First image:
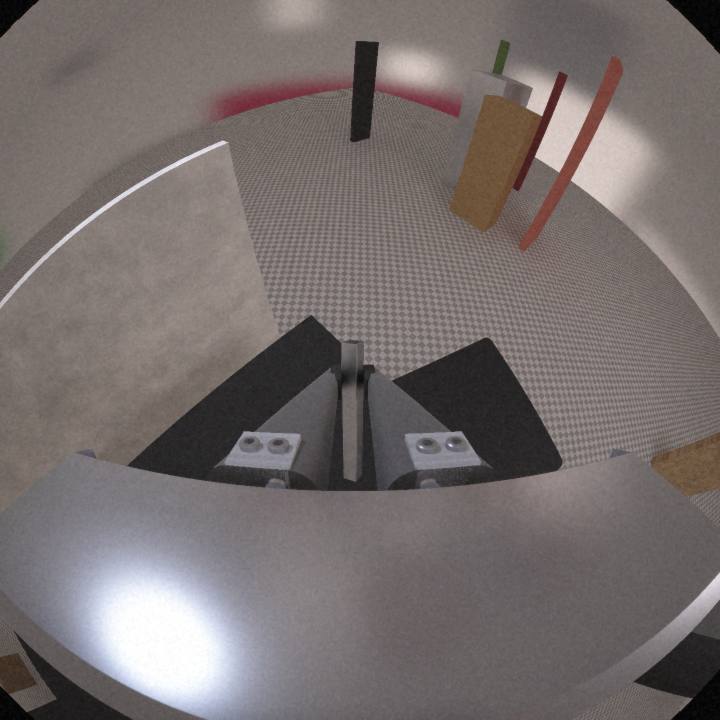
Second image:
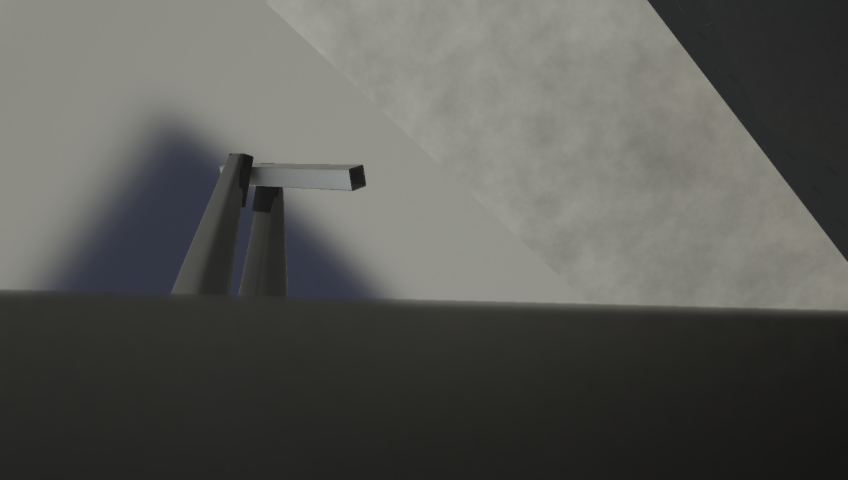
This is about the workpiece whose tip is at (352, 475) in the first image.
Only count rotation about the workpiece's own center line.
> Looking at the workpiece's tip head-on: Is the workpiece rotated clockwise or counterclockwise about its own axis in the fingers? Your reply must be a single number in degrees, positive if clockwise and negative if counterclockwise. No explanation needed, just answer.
-26
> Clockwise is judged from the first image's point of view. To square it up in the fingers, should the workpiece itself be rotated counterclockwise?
yes
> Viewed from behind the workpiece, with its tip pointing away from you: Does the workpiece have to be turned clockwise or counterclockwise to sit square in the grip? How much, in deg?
26 deg counterclockwise
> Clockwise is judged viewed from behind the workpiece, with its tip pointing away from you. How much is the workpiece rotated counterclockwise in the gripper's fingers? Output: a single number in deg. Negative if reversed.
-26
